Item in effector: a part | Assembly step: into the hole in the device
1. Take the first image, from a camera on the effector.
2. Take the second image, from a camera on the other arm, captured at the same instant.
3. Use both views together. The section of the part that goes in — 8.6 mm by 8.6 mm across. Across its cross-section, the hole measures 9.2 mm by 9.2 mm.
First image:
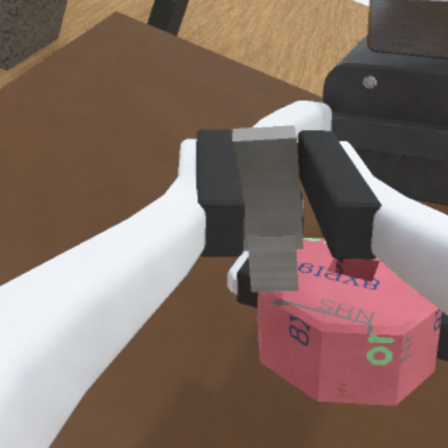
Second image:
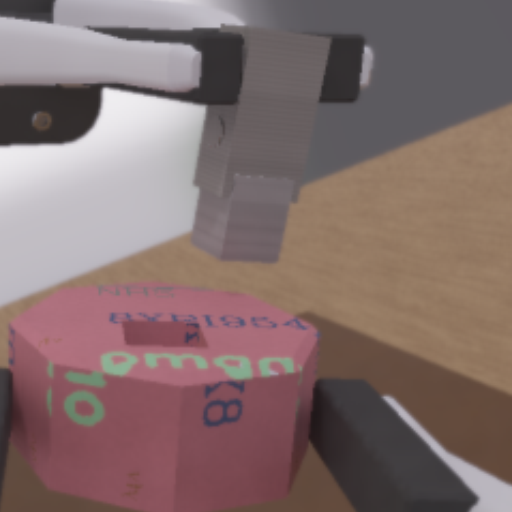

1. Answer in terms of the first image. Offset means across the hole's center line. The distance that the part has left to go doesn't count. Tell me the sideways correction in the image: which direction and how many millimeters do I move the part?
Right, 15 mm
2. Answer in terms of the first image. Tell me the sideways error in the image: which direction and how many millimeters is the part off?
Left, 15 mm
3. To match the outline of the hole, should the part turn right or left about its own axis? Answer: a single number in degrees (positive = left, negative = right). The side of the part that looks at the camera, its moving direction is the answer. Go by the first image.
20
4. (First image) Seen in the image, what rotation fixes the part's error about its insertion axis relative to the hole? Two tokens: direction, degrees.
clockwise 20
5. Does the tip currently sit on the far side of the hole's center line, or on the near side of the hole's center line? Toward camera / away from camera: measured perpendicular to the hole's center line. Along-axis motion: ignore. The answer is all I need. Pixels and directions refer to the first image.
Near side
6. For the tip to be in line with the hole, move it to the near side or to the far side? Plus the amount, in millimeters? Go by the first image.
17 mm to the far side
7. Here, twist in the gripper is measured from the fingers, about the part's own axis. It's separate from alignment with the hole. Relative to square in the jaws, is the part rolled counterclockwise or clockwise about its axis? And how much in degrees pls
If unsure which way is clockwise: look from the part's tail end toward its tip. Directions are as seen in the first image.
5° clockwise
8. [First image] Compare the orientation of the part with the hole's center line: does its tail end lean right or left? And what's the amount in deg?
6° left
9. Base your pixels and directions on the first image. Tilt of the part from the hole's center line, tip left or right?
Right
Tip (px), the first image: (274, 280)
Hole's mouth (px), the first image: (353, 266)
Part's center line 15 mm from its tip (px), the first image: (269, 206)
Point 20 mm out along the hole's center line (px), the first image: (360, 178)
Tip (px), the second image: (232, 254)
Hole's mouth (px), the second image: (163, 333)
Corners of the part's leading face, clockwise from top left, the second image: (191, 244), (244, 247), (275, 263), (220, 260)
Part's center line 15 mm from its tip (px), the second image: (254, 142)
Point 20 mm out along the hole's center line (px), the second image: (174, 159)
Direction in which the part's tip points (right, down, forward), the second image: [-0.13, 0.96, 0.26]
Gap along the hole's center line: 5 mm
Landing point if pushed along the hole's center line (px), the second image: (230, 287)
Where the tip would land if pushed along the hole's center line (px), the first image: (273, 301)
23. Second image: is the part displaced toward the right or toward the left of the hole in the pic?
toward the right
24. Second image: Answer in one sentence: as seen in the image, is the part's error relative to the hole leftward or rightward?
Its error is rightward.
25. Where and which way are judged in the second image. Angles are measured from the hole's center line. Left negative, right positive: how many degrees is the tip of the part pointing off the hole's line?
-6°
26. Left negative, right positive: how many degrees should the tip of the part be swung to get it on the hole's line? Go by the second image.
6°
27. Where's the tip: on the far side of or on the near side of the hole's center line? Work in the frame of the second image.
Far side
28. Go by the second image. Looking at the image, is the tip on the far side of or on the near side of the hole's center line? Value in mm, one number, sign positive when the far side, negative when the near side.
22
